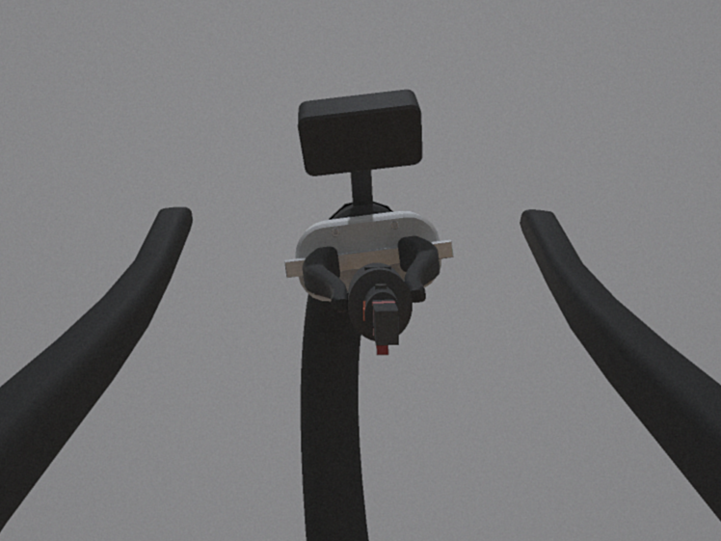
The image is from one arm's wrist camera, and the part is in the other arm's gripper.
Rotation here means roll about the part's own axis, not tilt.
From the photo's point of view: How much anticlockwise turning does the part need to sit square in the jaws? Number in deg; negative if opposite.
+6
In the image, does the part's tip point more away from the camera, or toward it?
toward
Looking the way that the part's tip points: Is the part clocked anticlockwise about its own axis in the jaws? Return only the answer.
yes
